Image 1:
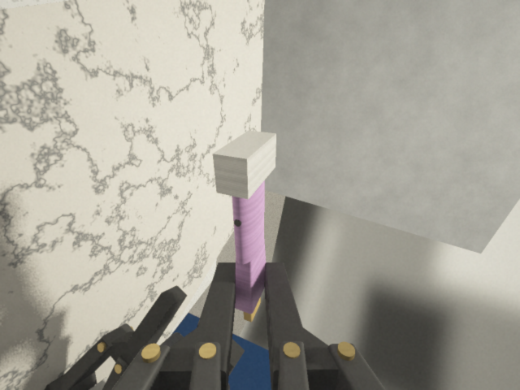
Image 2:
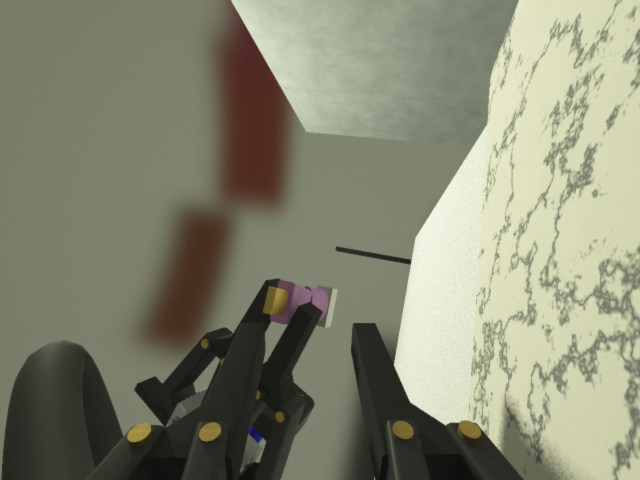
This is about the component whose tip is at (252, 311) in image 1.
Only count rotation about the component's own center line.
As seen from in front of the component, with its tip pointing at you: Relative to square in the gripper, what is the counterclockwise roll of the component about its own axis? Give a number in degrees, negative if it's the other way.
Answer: 22.9
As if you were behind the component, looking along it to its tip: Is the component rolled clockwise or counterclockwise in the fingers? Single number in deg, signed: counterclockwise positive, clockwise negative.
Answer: -22.9
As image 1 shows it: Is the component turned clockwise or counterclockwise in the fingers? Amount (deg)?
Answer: Clockwise, 22.9°
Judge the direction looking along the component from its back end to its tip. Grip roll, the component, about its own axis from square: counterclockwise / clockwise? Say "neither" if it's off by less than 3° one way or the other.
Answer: Clockwise
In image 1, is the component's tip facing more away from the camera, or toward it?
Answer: Away
